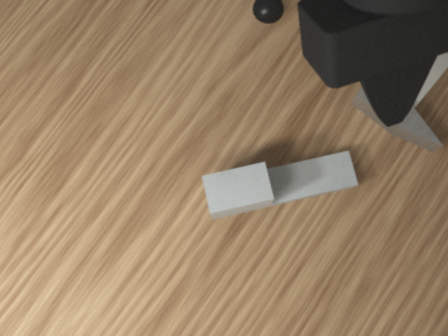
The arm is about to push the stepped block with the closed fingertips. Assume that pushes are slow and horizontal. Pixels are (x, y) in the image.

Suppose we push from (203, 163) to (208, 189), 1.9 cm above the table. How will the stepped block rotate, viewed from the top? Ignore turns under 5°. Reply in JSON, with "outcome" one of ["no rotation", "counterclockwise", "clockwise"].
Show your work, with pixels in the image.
In the image, it goes mostly down.
The center of mass is at (259, 187).
The push's line passes left of the center of mass.
Pushing down, left of the center of mass, turns it counterclockwise.
Answer: {"outcome": "counterclockwise"}
